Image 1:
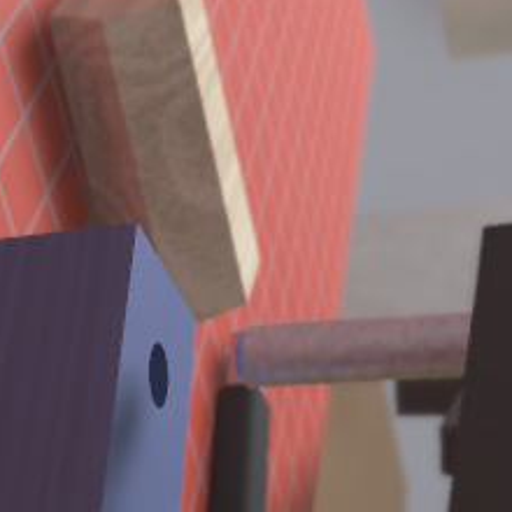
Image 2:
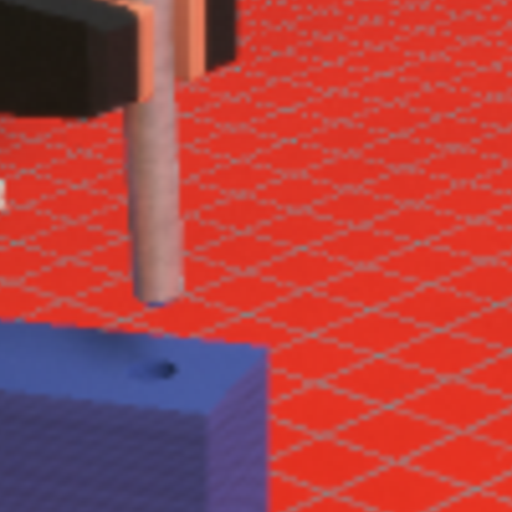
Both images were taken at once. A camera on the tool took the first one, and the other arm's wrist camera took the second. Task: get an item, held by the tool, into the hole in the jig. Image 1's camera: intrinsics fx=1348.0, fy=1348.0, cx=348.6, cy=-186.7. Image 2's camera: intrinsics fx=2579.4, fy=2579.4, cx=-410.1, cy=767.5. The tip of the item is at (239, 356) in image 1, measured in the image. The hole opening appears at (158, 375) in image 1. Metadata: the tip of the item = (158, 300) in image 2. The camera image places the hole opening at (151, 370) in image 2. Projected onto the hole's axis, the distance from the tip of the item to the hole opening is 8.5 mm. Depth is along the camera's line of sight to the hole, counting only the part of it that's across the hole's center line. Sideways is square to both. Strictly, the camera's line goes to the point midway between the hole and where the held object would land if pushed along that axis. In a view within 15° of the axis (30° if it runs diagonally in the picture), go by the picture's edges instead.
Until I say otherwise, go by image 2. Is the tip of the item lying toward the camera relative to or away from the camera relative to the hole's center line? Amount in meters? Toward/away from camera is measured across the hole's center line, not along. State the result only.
Away, 0.0008 m

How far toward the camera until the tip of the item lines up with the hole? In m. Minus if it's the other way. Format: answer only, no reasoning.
0.0008

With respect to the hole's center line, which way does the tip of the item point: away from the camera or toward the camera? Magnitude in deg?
Away, 3°

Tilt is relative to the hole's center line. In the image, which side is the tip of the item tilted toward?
Right

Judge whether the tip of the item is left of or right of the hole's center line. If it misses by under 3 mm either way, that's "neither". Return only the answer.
neither
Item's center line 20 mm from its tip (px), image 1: (441, 344)
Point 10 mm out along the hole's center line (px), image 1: (256, 365)
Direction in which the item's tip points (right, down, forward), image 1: [-0.99, 0.10, 0.11]
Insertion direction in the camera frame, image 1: [-0.98, 0.16, 0.14]
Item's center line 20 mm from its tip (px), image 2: (150, 137)
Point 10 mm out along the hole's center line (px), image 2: (150, 291)
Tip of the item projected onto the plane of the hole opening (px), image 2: (159, 367)
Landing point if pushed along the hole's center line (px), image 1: (156, 365)
